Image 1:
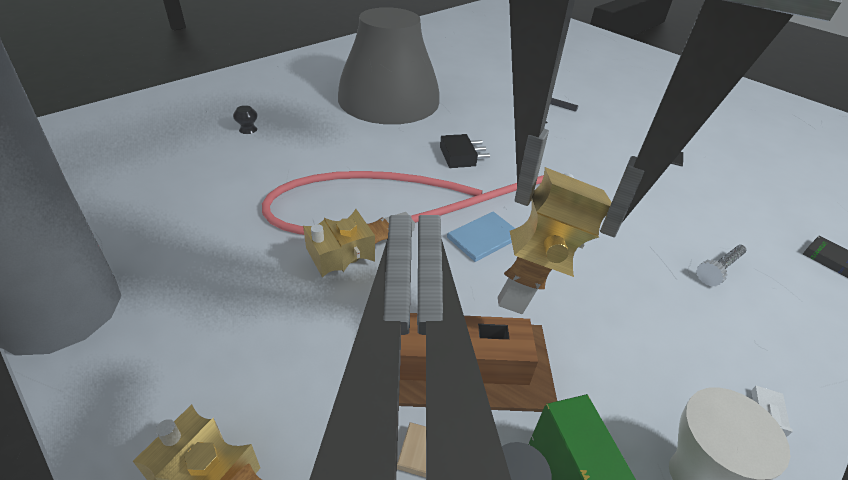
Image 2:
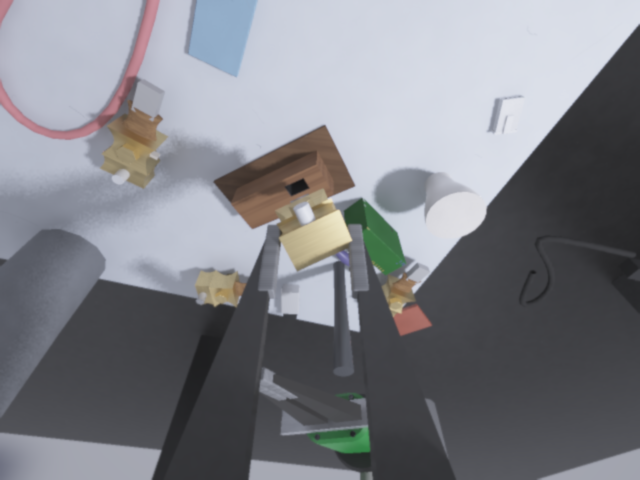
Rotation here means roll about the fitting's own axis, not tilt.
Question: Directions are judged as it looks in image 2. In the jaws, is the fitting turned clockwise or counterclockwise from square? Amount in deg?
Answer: 23 degrees counterclockwise
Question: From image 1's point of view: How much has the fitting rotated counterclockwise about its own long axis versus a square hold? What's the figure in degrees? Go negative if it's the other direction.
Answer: 23
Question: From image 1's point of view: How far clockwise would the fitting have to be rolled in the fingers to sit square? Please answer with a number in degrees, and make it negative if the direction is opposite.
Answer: 23
